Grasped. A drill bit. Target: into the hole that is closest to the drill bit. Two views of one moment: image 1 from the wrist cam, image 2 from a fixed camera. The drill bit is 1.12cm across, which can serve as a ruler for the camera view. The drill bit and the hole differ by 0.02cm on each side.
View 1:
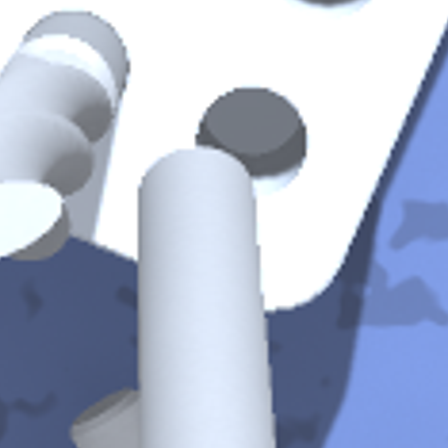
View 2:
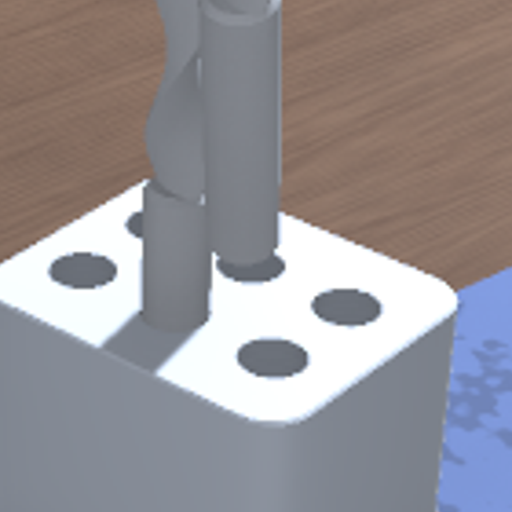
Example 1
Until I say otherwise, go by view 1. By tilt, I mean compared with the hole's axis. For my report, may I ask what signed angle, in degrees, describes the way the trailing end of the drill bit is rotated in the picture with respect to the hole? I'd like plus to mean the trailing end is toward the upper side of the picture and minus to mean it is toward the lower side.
-20°
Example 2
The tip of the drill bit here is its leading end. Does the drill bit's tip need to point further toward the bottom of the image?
Yes
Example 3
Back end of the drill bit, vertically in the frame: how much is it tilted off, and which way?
20°, down
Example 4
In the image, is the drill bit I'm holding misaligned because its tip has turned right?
No
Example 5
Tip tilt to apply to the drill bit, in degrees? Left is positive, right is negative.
-2°
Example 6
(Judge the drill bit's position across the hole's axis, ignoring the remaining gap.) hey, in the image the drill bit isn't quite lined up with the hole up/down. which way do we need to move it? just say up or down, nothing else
up
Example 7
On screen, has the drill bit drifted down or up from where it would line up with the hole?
Down
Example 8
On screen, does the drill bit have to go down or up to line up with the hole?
Up
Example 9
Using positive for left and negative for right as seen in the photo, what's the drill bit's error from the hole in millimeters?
+5.2 mm
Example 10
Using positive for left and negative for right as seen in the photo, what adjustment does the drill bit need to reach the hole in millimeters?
-5.2 mm
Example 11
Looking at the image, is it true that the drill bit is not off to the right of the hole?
Yes
